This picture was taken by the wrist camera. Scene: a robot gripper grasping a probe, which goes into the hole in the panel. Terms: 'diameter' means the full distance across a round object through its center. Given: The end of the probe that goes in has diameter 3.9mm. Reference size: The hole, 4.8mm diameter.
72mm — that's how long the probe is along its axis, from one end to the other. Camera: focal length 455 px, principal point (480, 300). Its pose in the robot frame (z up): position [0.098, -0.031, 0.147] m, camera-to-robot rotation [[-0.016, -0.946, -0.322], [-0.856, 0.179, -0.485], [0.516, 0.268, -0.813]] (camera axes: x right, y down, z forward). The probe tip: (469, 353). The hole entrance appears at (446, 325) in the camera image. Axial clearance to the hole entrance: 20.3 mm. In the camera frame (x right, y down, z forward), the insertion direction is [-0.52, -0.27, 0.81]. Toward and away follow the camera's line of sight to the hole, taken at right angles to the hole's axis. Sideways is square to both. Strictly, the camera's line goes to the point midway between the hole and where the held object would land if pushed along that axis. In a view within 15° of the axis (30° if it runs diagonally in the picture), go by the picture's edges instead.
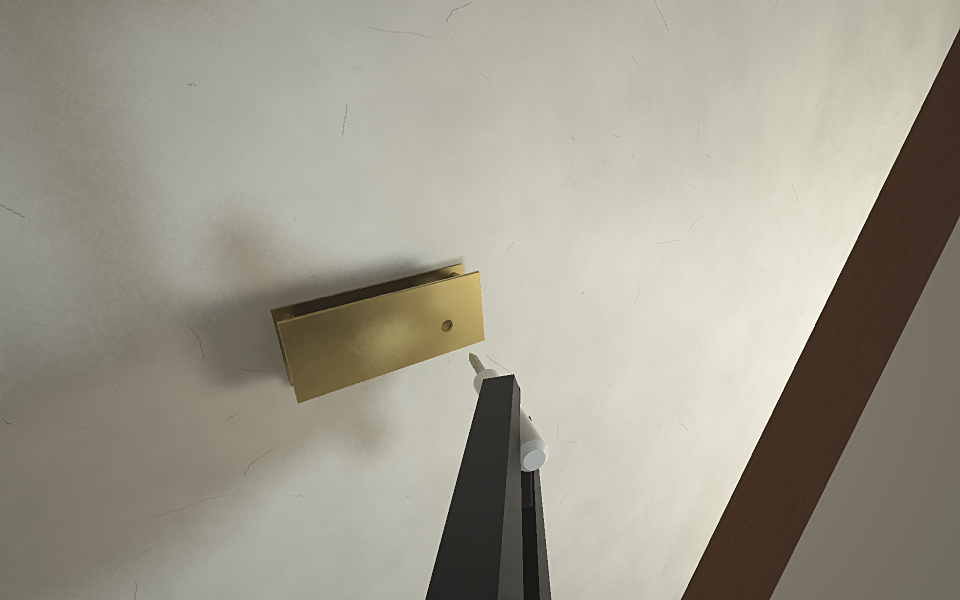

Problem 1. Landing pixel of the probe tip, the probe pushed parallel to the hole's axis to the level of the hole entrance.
(448, 337)

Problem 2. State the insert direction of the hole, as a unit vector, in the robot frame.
[0.00, 0.00, -1.00]

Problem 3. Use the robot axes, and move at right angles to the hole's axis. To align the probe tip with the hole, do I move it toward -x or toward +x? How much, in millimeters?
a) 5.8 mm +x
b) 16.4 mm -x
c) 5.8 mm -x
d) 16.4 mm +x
a

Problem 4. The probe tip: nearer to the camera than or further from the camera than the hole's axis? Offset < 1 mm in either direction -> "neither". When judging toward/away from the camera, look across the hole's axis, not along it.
Further

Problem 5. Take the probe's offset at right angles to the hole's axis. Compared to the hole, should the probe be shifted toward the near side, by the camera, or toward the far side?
Toward the near side, 4.3 mm.

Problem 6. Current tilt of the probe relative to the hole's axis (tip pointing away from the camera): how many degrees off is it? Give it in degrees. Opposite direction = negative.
11

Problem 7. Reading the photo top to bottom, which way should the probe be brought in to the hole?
Toward the top

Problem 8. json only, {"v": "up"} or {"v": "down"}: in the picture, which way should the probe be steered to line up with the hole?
{"v": "up"}

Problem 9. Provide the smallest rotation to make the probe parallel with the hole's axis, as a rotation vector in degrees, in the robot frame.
[15, 1, 0]

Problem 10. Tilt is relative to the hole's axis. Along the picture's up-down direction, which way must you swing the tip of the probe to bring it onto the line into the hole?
Downward

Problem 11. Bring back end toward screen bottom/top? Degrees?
Toward screen top, 11°

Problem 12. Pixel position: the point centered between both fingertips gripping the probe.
(510, 404)
